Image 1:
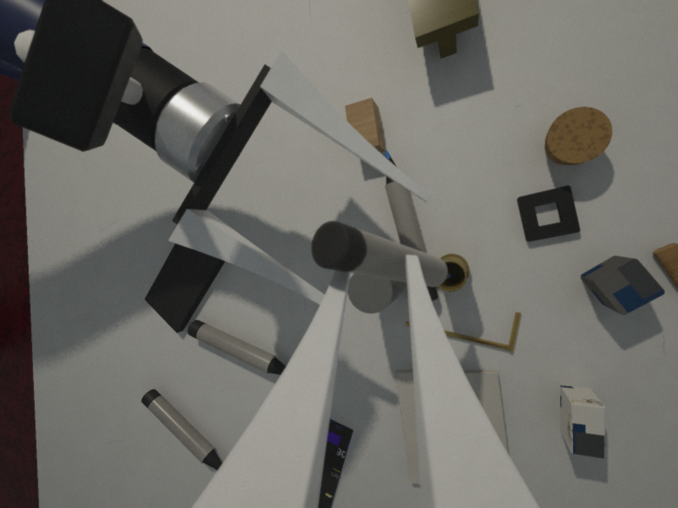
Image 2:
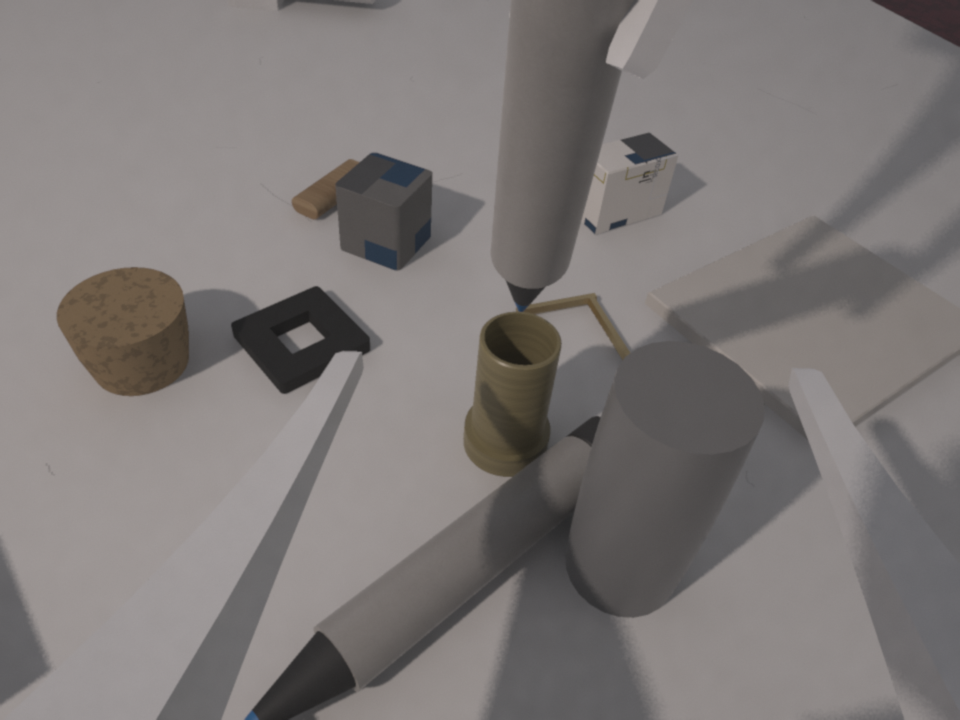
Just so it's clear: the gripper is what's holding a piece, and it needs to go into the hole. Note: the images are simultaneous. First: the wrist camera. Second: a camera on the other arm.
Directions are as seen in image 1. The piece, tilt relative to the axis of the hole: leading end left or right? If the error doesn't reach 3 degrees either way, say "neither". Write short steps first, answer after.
Leading end at [448, 276]
50 mm back along its center line: [416, 267]
If it were straight, that would be at [445, 287]
The difference has a component of 29.1 px left
At about 1.94 px/mm, that's 29.1 / 1.94 = 15.0 mm
Its rear end leans asin(15.0 / 50) = 17° that way, so its leading end points right
Final answer: right
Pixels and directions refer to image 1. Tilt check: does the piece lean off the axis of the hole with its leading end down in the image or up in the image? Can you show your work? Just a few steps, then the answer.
Leading end at [448, 276]
50 mm back along its center line: [416, 267]
If it were straight, that would be at [445, 287]
The difference has a component of 18.0 px up in the image
At about 1.87 px/mm, that's 18.0 / 1.87 = 9.6 mm
Its rear end leans asin(9.6 / 50) = 11° that way, so its leading end points down in the image
Final answer: down
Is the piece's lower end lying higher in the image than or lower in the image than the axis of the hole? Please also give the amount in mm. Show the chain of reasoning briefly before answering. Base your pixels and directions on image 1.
Leading end at [448, 276], hole at [449, 276]
Gap along the axis ≈ 11.4 mm
Pushed straight in, it lands at [449, 274]
Its miss has a component of 2.1 px up in the image
Scale that way ≈ 1.44 px/mm
Offset = 2.1 / 1.44 = 1.5 mm
Final answer: higher, 1.5 mm
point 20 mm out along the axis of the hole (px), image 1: [448, 279]
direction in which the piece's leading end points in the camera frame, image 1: [0.60, 0.14, 0.79]
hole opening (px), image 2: [520, 338]
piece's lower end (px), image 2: [521, 309]
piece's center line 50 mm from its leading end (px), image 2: [541, 193]
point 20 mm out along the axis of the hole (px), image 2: [529, 281]
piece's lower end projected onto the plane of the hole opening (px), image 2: [516, 340]
